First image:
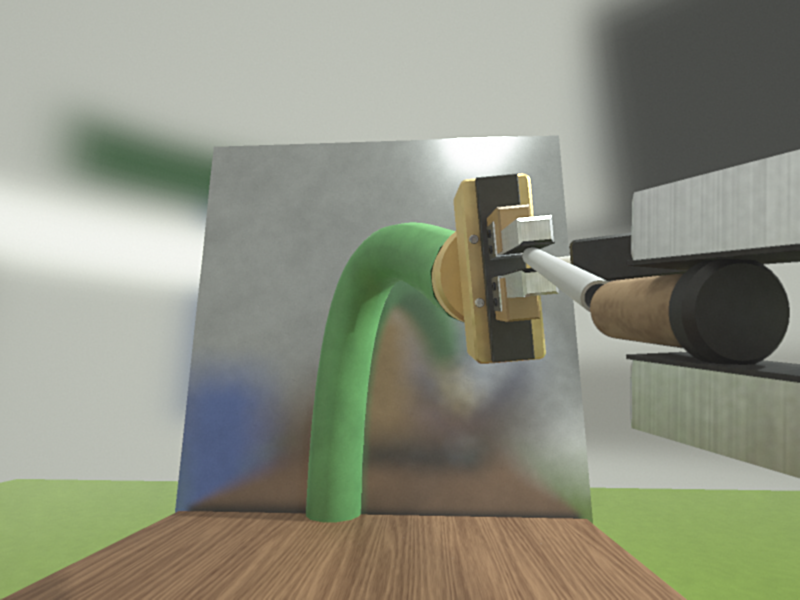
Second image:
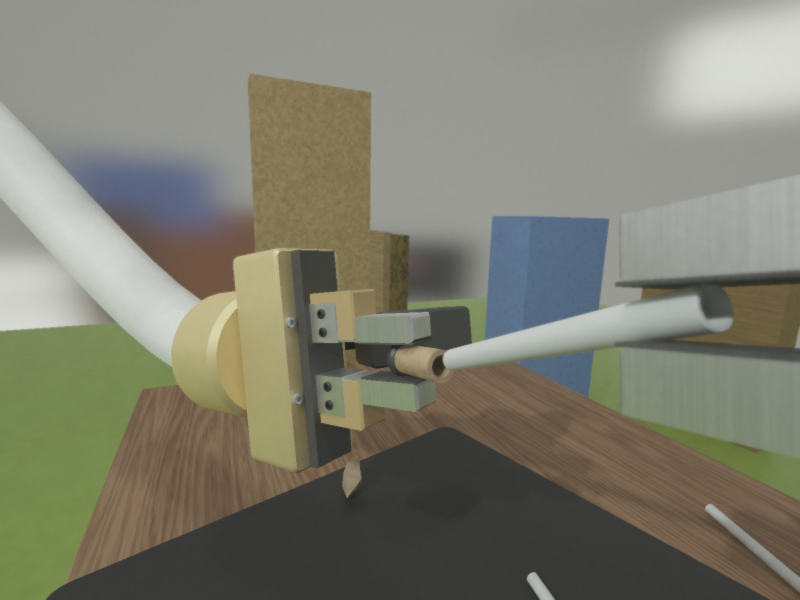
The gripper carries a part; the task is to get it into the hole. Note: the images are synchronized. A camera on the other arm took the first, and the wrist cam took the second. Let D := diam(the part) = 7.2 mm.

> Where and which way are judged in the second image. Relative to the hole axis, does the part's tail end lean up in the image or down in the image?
Up
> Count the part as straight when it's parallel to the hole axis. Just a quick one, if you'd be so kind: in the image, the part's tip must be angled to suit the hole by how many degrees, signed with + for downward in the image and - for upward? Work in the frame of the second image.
-9°
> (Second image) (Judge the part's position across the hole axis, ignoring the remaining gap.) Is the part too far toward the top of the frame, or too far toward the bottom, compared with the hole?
Too far toward the top
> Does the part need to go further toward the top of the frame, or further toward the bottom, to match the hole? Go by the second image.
Further toward the bottom
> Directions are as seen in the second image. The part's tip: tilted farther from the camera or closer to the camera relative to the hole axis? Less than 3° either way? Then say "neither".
Farther
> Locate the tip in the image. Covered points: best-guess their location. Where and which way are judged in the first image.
(598, 297)
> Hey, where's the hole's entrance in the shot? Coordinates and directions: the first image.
(618, 309)
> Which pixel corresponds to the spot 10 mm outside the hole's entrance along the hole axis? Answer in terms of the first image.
(593, 309)
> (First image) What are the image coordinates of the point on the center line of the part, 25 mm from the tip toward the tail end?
(568, 278)
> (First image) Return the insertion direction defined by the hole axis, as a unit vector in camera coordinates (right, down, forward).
[0.02, -0.01, -1.00]
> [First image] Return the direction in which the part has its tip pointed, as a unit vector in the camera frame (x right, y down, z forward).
[-0.15, 0.20, -0.97]
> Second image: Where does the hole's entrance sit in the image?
(441, 366)
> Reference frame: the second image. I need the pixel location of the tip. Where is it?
(453, 359)
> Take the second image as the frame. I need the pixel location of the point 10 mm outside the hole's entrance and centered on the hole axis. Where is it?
(459, 370)
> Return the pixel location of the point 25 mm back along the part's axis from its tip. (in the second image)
(490, 352)
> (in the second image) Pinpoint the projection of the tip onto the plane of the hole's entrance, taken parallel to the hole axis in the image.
(444, 358)
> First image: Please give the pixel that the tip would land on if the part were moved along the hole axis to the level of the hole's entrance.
(611, 296)
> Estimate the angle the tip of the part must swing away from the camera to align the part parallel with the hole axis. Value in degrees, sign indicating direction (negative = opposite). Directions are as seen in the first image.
10
